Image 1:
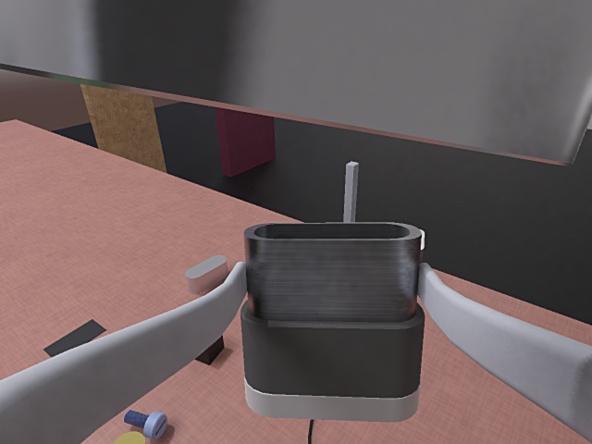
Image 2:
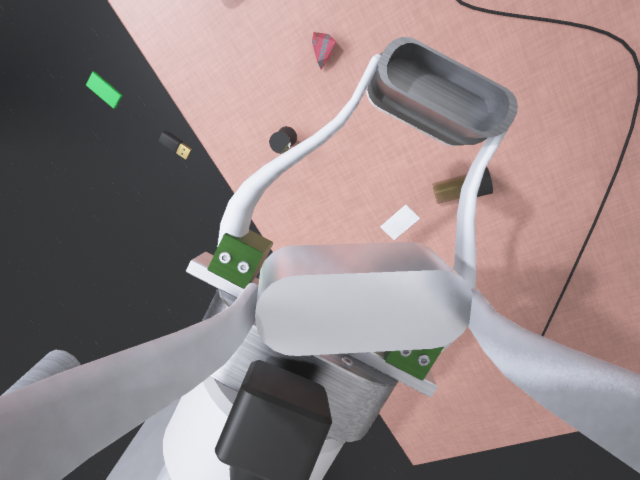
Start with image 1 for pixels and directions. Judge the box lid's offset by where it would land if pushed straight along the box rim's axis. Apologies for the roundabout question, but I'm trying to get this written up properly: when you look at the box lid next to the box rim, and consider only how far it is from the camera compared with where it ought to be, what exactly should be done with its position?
Move it farther from the camera
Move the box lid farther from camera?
Yes
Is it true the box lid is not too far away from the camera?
Yes
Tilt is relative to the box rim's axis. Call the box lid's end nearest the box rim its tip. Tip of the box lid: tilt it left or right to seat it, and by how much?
Right by 11°
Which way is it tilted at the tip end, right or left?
left
